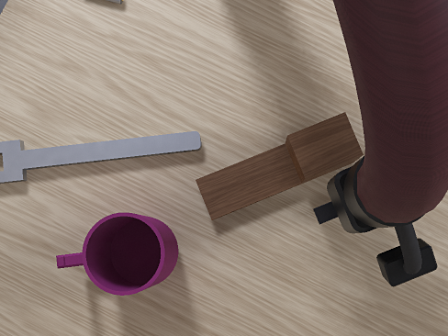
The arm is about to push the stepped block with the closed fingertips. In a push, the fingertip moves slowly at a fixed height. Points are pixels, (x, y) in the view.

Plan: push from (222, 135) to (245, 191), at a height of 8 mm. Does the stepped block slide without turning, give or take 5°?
No.
